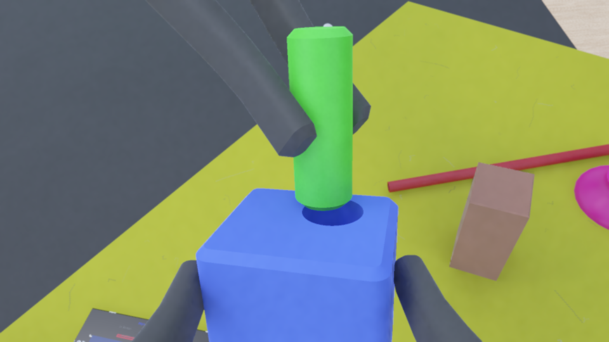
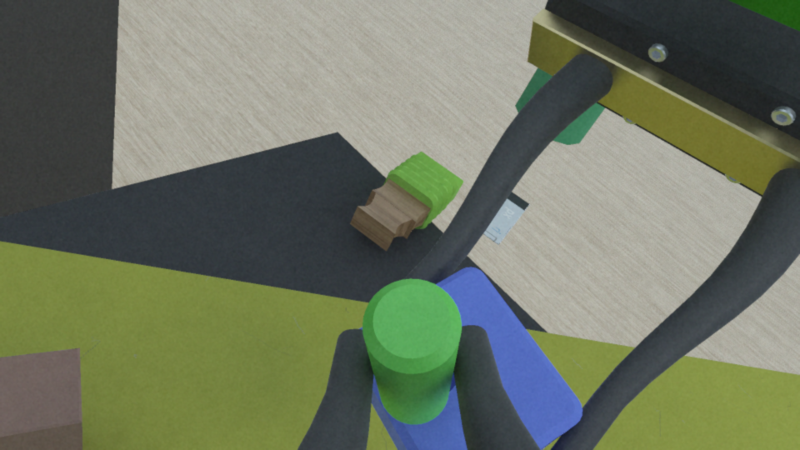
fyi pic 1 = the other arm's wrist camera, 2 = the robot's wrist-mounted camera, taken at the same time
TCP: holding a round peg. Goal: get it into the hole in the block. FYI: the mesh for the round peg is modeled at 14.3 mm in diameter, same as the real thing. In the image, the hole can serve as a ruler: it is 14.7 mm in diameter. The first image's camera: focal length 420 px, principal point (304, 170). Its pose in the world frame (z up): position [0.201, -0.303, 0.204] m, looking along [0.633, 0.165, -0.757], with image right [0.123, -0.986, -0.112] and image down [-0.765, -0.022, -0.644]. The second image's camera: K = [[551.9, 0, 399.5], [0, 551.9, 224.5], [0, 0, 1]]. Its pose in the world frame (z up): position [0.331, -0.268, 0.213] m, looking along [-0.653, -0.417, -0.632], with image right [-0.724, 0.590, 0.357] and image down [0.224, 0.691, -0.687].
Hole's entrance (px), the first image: (332, 211)
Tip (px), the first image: (323, 200)
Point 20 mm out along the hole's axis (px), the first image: (331, 130)
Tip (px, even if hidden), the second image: (414, 389)
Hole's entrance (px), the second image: (425, 365)
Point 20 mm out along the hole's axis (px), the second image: (426, 334)
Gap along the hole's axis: 0.1 mm
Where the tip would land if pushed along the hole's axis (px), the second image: (414, 390)
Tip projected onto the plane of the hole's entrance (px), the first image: (323, 201)
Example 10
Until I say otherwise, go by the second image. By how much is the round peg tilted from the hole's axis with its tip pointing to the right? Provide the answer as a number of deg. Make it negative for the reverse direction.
0
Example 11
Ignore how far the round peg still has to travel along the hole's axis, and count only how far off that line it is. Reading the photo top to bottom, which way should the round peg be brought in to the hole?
Toward the top
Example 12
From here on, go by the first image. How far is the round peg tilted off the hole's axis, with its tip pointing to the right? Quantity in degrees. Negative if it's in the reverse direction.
0
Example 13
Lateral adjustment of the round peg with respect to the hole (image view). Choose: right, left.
Right
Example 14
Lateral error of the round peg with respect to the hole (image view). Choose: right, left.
Left
